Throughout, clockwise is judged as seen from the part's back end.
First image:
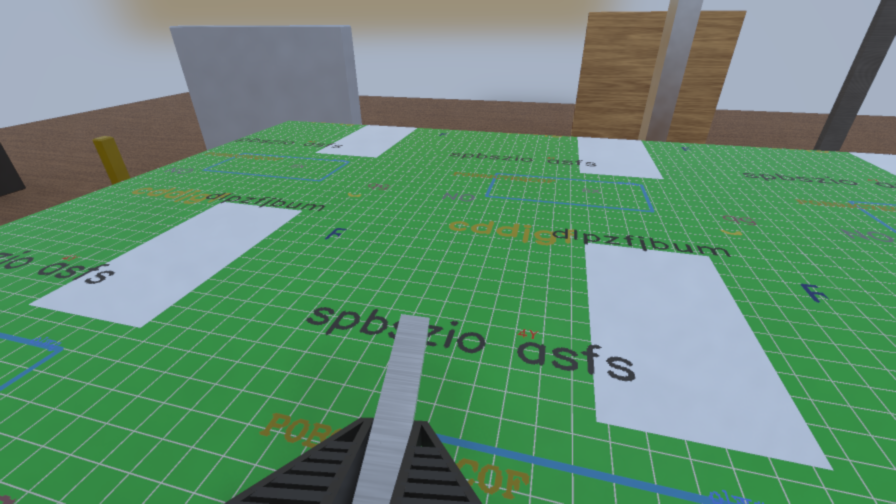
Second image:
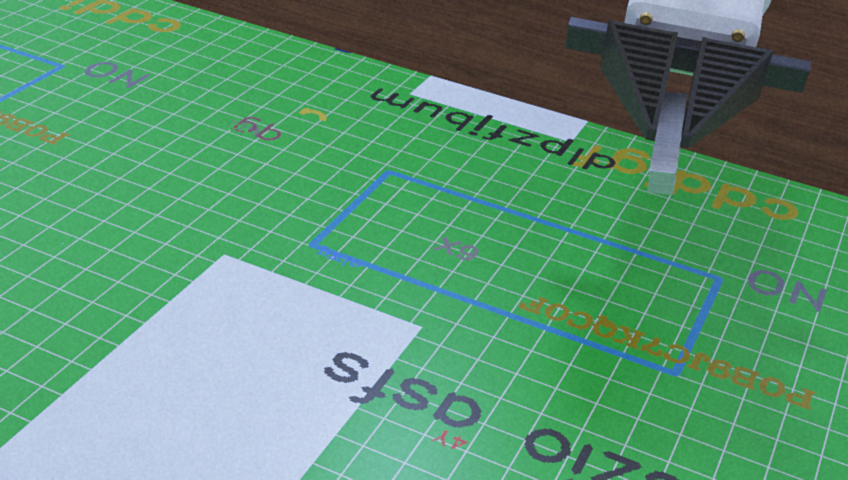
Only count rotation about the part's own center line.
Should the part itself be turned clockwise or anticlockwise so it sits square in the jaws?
anticlockwise

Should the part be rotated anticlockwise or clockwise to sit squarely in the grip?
anticlockwise
